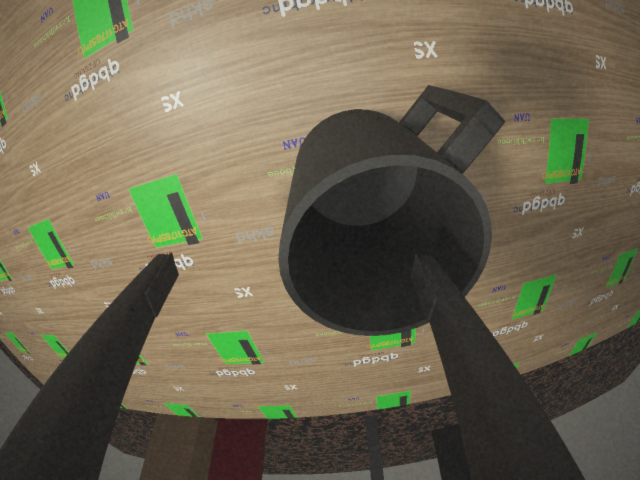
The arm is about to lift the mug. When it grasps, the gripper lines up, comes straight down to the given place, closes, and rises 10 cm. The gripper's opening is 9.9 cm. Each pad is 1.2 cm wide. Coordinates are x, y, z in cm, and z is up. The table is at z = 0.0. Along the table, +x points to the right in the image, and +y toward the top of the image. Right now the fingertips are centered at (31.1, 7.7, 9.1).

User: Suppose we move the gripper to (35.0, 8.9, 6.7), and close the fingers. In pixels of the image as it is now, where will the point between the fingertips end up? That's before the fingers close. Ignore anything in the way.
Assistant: (380, 211)

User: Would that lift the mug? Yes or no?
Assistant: Yes

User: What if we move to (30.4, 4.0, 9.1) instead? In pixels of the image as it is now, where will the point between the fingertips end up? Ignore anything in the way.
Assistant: (280, 327)

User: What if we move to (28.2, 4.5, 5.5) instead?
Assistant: (246, 272)

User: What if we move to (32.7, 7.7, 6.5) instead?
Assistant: (328, 232)

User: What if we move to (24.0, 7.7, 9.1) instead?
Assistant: (136, 263)

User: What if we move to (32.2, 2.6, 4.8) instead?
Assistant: (317, 289)

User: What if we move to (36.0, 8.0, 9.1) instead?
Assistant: (413, 259)

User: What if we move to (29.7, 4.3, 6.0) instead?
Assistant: (272, 281)

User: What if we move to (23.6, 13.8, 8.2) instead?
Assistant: (103, 125)
